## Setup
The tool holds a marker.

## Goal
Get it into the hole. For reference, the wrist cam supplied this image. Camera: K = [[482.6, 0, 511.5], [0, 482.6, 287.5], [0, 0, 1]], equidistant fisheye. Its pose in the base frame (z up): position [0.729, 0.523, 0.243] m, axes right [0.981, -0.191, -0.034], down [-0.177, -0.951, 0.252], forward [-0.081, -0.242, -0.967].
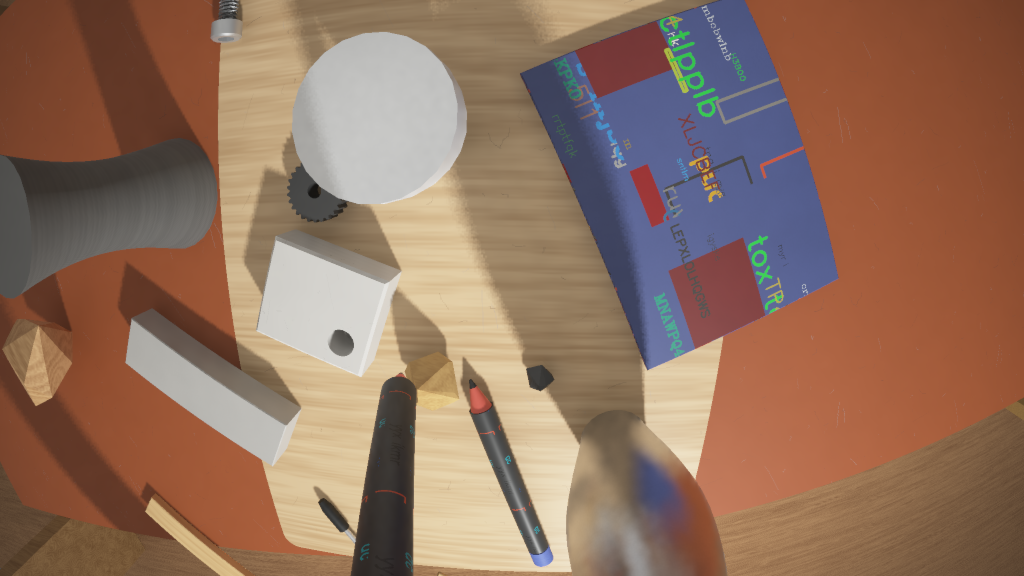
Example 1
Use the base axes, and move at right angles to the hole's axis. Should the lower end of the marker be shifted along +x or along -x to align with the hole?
-x
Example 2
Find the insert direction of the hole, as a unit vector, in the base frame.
[0.00, 0.00, -1.00]
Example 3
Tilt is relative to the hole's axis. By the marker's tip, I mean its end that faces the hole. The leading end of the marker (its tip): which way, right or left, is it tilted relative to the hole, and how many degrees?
Left, 11.3°
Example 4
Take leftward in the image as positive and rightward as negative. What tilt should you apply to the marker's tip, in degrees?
-11.3°
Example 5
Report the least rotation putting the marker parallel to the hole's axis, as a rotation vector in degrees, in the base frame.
[-2, -11, 0]
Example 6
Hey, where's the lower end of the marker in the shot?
(401, 373)
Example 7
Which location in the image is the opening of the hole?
(340, 343)
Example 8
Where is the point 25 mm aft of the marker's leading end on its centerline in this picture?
(397, 400)
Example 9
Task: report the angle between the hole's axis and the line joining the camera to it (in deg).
30.6
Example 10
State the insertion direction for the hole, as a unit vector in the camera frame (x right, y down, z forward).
[0.03, -0.25, 0.97]
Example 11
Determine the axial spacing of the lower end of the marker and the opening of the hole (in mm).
35.1
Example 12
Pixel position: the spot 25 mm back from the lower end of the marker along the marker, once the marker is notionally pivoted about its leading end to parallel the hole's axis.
(385, 400)
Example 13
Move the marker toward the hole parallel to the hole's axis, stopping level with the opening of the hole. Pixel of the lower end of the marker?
(418, 344)
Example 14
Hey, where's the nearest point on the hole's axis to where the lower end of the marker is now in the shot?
(313, 370)
